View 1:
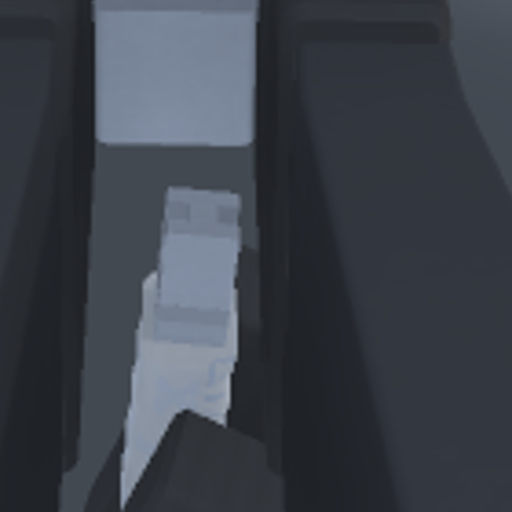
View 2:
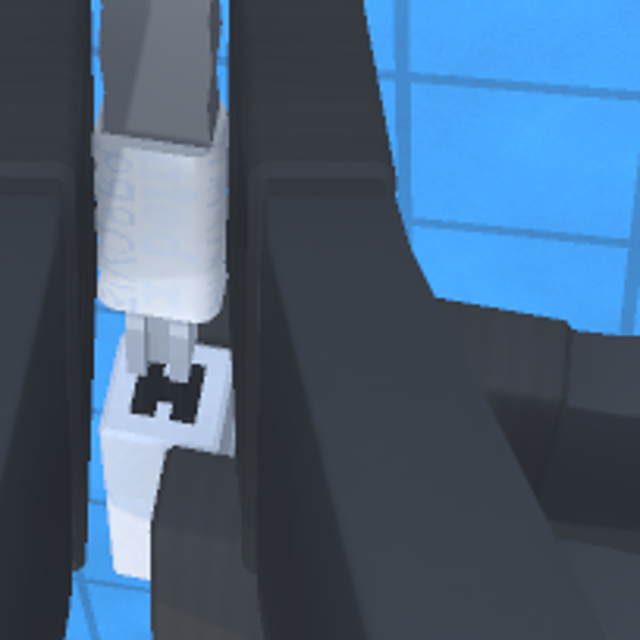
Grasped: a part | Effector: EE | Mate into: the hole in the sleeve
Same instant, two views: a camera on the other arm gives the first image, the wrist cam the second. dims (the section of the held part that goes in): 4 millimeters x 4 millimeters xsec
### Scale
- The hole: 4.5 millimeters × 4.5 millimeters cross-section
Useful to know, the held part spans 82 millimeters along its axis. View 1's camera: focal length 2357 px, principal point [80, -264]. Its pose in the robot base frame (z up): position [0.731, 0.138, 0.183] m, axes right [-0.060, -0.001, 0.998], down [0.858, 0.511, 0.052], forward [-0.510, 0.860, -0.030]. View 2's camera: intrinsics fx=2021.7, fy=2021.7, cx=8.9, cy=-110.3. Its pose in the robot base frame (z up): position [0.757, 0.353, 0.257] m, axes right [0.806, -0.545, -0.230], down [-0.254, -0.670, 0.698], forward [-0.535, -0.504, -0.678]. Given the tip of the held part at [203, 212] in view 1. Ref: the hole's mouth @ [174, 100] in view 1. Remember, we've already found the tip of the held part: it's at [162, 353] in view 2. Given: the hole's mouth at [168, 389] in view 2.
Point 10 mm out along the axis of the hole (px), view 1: [173, 244]
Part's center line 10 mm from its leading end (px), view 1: [185, 349]
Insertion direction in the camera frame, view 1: [-0.01, -0.87, -0.49]
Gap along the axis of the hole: 7.6 mm
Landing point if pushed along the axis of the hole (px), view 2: [165, 410]
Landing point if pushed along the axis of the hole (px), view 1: [205, 102]
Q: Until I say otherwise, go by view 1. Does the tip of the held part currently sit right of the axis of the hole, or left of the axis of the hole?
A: Right
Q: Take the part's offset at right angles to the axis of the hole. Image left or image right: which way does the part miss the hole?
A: Image right
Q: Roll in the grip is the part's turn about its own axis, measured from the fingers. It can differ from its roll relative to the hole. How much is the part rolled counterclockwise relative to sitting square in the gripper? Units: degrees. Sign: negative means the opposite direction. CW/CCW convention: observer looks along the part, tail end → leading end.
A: -11
